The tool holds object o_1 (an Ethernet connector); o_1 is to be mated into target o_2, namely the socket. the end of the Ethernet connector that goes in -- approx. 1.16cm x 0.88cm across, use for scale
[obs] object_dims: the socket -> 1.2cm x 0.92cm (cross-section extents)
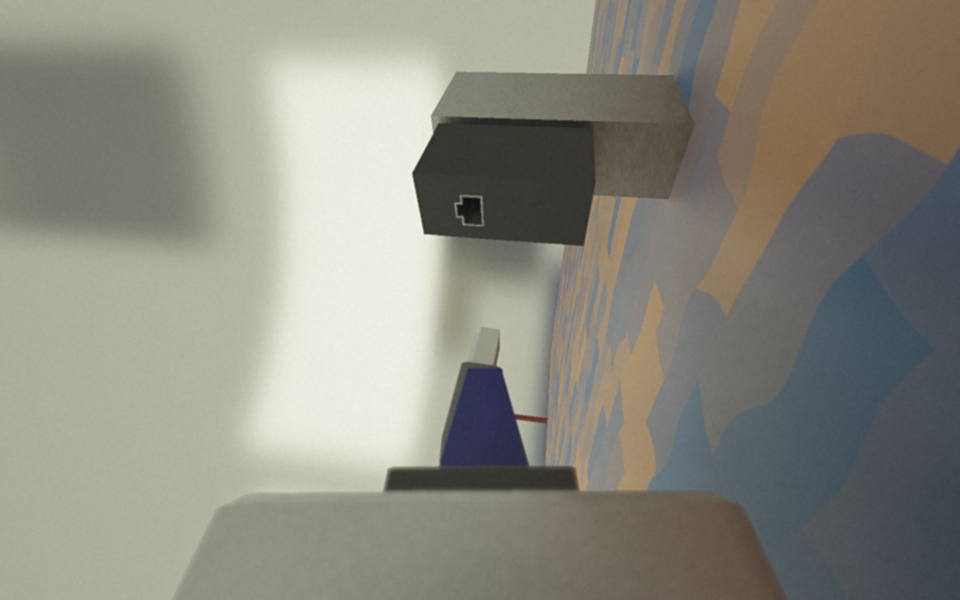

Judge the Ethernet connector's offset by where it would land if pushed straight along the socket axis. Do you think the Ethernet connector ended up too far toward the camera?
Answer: No
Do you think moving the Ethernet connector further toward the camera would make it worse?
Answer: No
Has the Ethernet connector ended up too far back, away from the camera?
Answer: Yes
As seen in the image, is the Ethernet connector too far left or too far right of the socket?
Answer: Too far right
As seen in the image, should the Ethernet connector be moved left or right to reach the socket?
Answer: Left
